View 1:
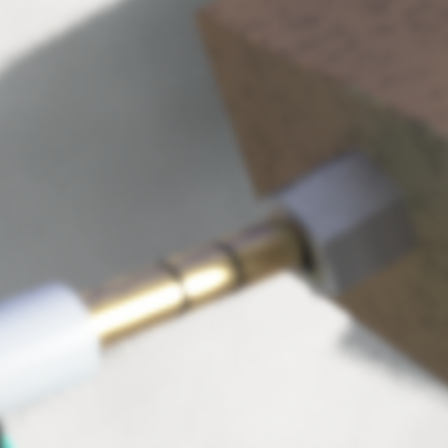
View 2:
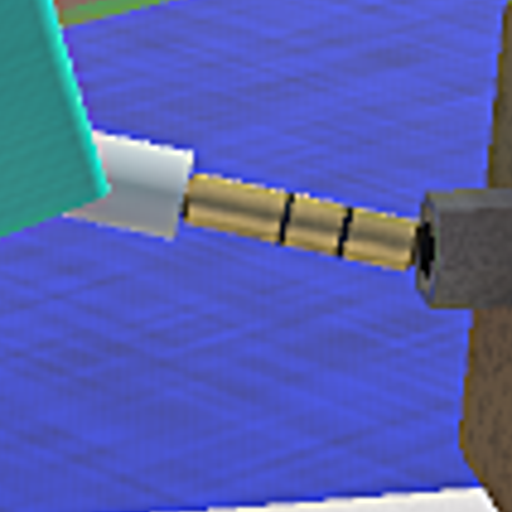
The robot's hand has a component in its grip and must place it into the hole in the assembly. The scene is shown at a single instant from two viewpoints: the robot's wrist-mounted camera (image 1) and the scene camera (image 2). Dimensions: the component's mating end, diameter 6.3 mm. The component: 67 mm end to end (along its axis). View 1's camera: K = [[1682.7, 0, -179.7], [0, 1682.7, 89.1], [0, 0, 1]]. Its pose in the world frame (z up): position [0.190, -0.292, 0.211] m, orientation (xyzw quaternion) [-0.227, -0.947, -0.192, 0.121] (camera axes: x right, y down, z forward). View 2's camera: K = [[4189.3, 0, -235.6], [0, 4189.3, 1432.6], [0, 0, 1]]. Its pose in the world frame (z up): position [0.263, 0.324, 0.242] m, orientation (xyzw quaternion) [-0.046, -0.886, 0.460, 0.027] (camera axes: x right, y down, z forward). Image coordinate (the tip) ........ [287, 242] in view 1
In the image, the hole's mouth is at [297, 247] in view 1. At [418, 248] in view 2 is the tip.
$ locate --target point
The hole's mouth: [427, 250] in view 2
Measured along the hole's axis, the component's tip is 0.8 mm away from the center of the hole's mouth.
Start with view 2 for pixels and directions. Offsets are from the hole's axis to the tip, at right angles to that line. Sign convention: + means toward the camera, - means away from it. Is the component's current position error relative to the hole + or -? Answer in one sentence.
The error is -.
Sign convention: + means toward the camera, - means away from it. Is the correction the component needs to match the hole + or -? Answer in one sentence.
The correction is +.
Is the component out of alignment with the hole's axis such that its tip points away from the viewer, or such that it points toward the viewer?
toward
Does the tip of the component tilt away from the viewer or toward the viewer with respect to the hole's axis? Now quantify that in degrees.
12 degrees toward
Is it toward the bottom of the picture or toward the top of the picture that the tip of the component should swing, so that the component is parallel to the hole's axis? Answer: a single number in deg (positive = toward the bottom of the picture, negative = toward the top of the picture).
-14
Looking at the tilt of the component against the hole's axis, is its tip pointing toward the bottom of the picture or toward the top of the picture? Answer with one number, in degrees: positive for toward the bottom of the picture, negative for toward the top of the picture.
14
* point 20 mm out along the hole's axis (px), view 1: [148, 335]
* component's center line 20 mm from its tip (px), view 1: [144, 300]
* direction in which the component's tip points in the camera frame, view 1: [0.88, -0.28, 0.39]
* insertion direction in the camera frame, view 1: [0.87, -0.48, 0.14]
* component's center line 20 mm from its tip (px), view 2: [262, 213]
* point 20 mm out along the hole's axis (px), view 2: [269, 255]
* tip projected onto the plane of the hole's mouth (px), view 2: [425, 247]
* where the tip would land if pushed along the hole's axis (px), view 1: [293, 238]
